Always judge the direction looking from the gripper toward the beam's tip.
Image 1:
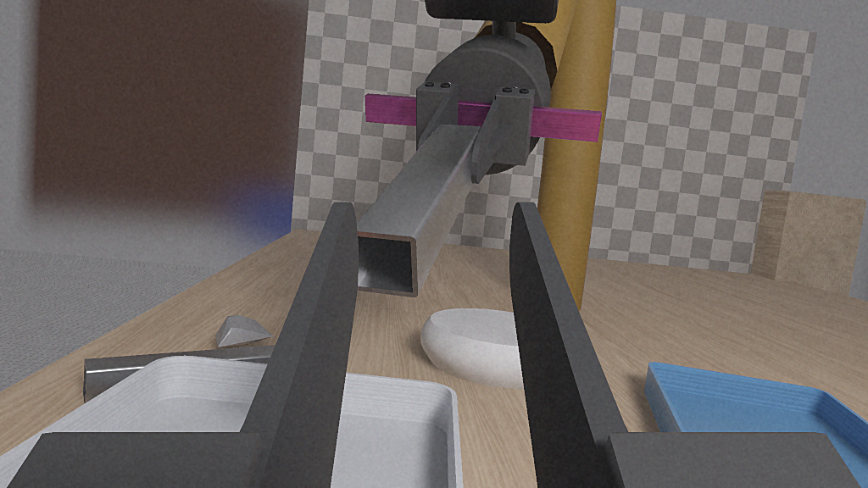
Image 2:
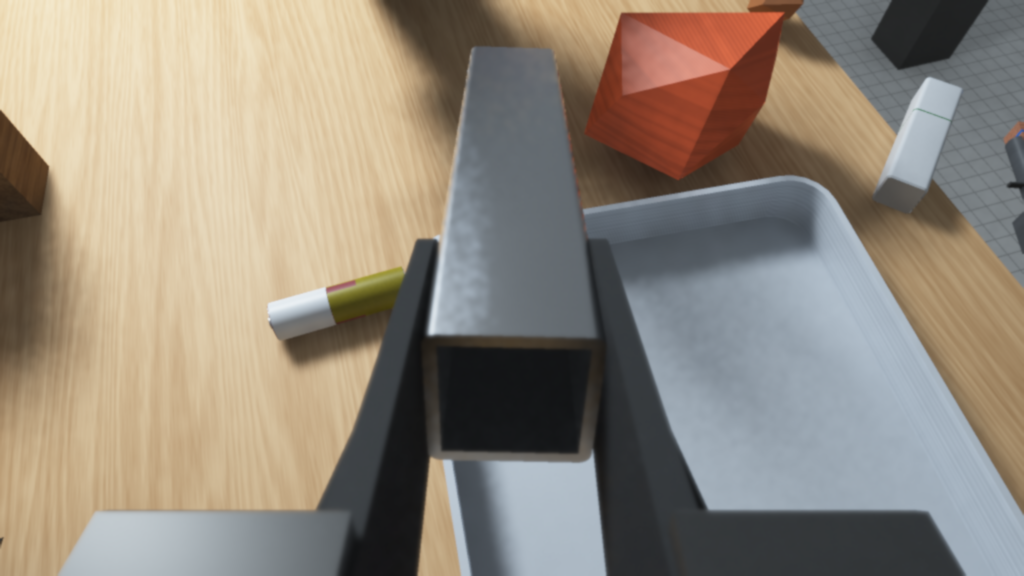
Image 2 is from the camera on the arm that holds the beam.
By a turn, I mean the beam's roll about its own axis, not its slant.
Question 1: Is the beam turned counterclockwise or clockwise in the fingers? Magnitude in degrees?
Clockwise, 2°
